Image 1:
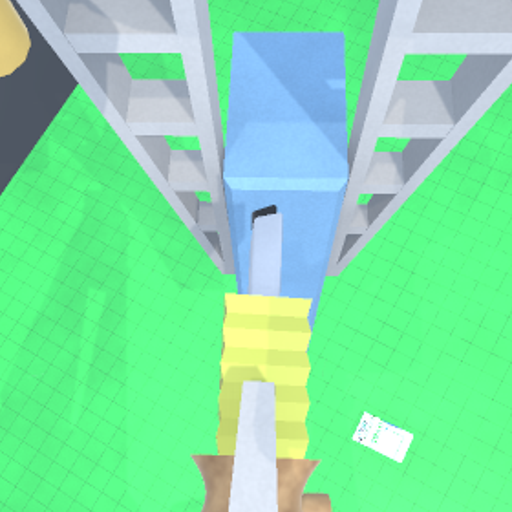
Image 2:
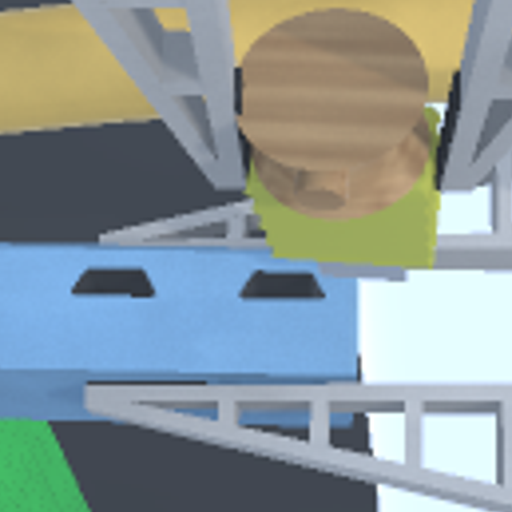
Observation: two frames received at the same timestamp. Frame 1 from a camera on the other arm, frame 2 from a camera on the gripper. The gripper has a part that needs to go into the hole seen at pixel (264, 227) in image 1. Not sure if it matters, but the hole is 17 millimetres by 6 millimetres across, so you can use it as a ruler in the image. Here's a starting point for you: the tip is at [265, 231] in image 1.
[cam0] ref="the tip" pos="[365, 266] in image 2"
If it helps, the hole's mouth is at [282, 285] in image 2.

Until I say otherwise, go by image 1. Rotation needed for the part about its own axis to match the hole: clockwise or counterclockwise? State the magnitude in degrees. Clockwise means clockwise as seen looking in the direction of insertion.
6 degrees counterclockwise
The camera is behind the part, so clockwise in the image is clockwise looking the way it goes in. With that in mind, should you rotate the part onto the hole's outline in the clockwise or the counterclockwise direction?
Rotate it in the counterclockwise direction.
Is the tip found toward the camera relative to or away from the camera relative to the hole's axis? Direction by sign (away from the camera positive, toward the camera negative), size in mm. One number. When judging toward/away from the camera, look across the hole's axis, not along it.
-15.9
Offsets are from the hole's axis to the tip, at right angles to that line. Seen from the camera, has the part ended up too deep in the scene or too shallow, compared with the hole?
Too shallow
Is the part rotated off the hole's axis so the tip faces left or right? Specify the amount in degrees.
0 degrees
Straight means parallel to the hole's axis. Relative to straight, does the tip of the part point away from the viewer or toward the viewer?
toward
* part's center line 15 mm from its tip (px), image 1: [261, 302]
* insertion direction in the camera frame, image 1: [0.04, -0.95, 0.31]
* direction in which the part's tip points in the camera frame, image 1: [0.05, -0.98, 0.19]
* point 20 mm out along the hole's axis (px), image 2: [278, 244]
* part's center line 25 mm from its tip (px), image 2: [352, 205]
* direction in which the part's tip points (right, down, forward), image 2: [0.15, 0.27, 0.95]
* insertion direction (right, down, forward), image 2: [0.03, 0.26, 0.96]
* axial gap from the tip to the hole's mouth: 12.1 mm
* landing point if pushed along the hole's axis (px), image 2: [362, 290]
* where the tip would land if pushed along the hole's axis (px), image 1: [266, 182]
